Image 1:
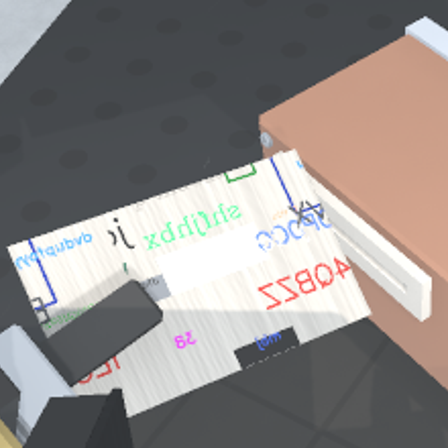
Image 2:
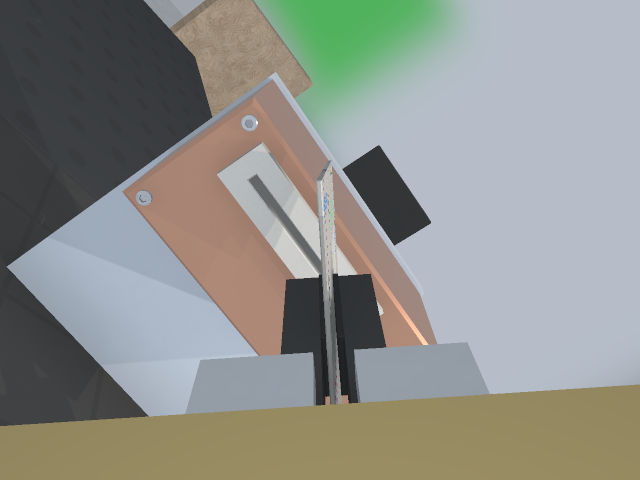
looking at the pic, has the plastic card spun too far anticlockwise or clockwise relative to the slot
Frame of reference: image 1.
clockwise

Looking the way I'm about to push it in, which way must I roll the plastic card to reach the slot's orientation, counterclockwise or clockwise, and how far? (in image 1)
Counterclockwise, 30°.

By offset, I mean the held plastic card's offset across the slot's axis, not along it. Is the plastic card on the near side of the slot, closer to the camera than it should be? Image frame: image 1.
Yes

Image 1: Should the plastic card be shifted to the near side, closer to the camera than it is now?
No

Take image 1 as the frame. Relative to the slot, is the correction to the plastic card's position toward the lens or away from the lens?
Away from the lens

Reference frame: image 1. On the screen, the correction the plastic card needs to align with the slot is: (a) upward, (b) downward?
(b) downward

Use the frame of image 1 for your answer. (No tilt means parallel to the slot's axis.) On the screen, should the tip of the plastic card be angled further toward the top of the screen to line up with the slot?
Yes

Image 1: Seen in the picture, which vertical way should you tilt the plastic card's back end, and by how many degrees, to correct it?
Down, 10°

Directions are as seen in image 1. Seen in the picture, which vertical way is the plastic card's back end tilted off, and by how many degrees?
Up, 10°

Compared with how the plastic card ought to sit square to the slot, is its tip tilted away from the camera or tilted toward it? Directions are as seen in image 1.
Toward it

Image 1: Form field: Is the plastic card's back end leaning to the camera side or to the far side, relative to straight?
The back end leans 2° to the far side.
